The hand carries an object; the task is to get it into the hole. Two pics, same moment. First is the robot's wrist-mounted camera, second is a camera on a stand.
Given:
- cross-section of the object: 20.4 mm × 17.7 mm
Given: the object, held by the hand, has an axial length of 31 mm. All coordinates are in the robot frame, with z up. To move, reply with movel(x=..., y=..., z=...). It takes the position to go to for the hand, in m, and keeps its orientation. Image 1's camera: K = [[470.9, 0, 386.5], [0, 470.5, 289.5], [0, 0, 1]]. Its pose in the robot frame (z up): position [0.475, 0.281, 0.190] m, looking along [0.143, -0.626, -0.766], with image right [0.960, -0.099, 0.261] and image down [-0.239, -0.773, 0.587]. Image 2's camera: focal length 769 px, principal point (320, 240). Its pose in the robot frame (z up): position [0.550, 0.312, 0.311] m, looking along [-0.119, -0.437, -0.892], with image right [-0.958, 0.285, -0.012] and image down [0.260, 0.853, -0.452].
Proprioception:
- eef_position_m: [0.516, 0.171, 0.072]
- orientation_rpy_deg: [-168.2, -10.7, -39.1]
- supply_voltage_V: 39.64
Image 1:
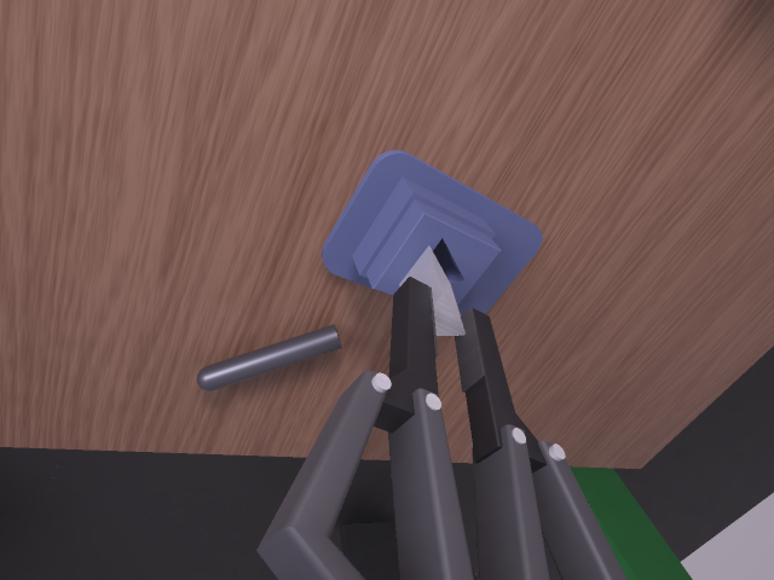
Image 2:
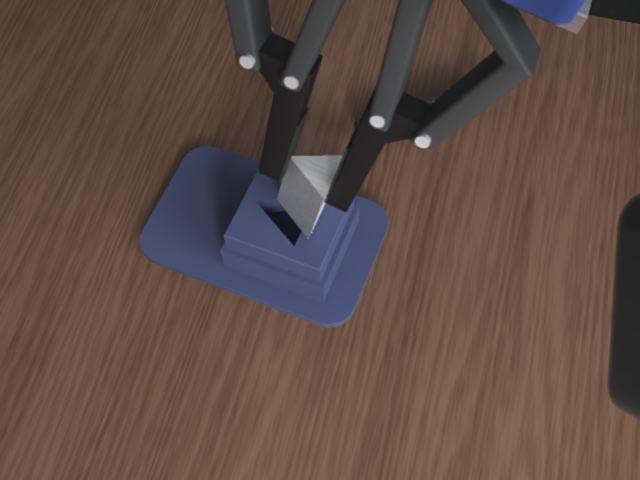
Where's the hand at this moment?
[0.516, 0.171, 0.072]
